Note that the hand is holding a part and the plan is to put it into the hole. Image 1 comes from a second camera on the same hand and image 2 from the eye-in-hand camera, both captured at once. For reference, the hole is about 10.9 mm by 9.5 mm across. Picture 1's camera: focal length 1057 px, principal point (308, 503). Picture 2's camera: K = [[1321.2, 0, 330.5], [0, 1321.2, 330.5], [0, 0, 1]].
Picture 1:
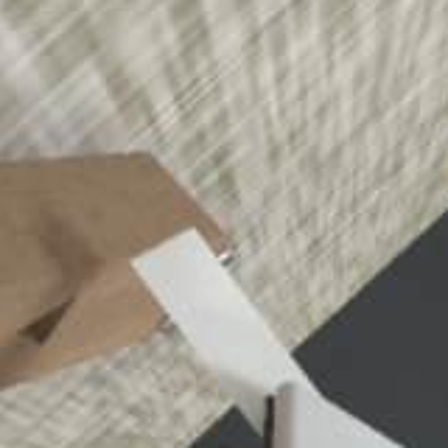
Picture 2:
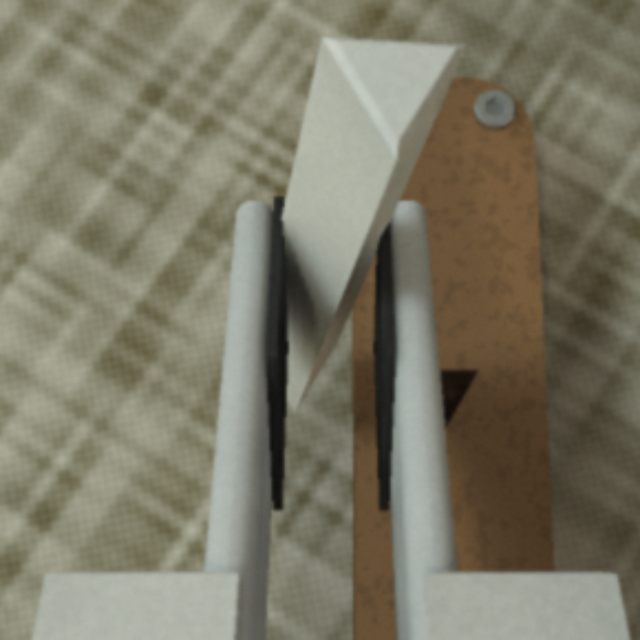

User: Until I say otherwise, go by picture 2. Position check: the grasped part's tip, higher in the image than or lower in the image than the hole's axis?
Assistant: Higher
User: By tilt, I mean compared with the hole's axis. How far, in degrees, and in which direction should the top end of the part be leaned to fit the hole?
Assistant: 7° to the left
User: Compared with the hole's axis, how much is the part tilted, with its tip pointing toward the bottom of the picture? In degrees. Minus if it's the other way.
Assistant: 0
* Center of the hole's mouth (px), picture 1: (46, 323)
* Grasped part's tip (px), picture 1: (153, 252)
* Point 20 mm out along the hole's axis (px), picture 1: (145, 431)
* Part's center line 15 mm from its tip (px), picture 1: (224, 346)
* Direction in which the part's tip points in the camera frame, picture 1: [-0.60, -0.80, -0.01]
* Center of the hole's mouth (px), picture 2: (438, 393)
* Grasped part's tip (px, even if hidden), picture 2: (295, 367)
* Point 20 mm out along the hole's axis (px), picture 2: (451, 351)
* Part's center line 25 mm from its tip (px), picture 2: (315, 307)
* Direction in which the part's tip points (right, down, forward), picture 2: [-0.12, 0.28, 0.95]
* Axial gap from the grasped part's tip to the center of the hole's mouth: 5.4 mm
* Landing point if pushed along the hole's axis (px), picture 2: (296, 377)
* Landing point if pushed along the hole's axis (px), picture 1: (125, 222)
